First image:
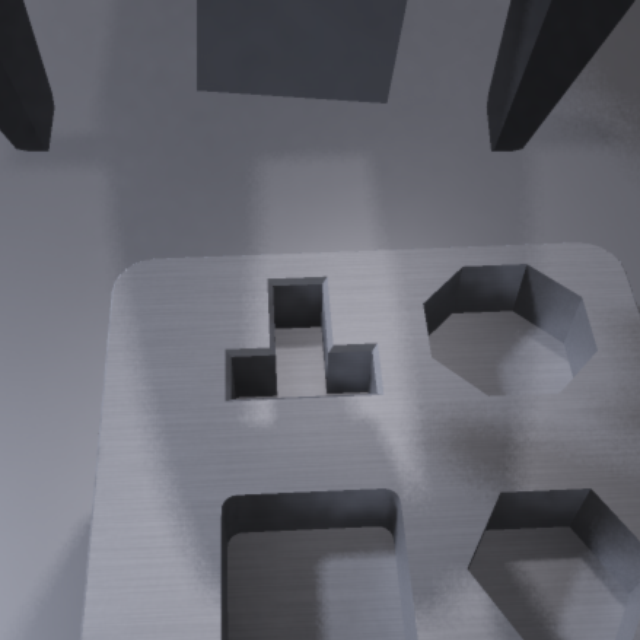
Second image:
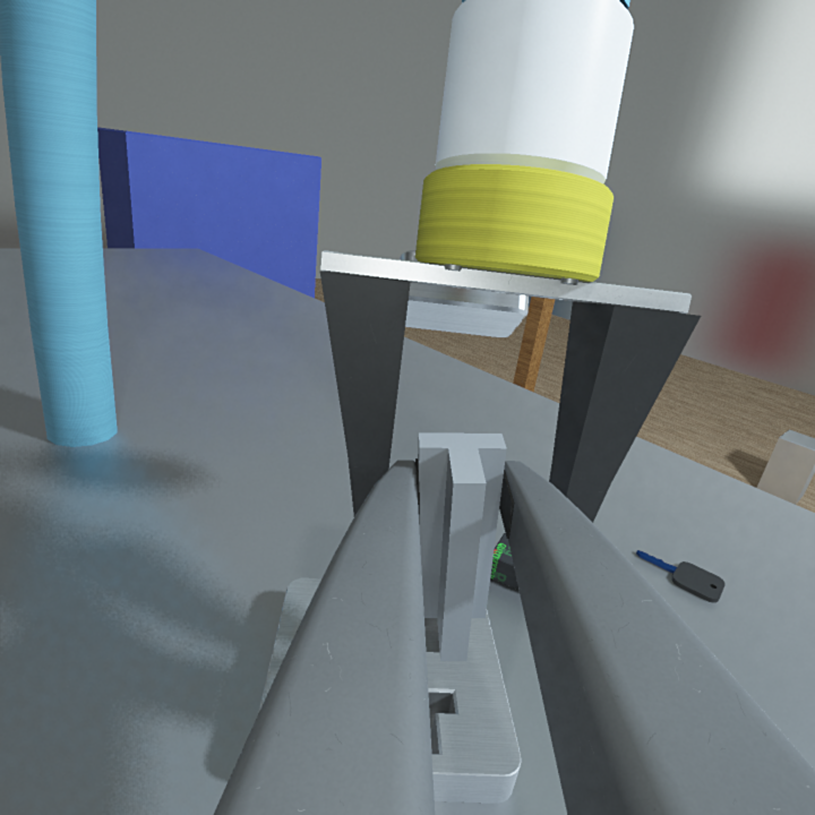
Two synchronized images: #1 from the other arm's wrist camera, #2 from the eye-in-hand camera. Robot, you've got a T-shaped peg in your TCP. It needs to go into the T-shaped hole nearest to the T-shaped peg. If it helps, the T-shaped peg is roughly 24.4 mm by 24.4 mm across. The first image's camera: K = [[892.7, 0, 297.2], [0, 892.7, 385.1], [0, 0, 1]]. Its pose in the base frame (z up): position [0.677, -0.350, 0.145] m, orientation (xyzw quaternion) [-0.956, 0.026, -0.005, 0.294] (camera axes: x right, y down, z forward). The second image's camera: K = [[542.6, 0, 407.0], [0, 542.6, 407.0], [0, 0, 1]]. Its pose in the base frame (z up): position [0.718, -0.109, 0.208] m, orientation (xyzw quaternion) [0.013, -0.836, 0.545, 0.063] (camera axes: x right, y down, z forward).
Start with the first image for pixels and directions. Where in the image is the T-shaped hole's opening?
(300, 335)
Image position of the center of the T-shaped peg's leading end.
(290, 45)
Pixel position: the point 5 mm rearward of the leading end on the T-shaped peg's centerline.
(293, 10)
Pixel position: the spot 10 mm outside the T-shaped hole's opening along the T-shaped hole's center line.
(300, 299)
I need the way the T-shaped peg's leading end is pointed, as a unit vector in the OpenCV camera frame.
[-0.09, 0.63, 0.77]
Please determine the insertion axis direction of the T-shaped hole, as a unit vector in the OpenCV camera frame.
[0.01, 0.56, 0.83]
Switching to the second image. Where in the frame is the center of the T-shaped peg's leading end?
(450, 628)
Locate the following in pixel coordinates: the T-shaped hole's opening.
(424, 719)
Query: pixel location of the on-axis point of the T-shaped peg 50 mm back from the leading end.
(460, 509)
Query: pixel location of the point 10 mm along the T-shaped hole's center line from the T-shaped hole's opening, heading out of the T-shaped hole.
(427, 701)
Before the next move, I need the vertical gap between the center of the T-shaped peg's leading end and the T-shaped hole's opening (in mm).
54.8 mm
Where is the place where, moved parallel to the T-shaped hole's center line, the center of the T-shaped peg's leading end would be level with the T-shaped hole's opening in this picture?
(428, 738)
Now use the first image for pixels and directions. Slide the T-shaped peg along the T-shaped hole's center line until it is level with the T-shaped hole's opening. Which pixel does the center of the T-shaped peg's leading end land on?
(294, 302)
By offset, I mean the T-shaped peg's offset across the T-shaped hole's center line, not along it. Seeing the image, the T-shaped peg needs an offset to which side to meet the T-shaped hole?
The right
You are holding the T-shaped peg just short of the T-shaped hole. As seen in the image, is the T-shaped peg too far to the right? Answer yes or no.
No
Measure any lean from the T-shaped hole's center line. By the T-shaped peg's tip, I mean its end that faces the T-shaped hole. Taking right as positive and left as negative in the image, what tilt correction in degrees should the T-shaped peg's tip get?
6°
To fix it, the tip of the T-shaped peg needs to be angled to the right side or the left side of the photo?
It needs to be angled to the right side.
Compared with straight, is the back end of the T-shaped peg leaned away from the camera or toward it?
Away from the camera
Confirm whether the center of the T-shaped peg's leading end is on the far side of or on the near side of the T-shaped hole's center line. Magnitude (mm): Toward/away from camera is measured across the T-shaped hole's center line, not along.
far side, 7.6 mm
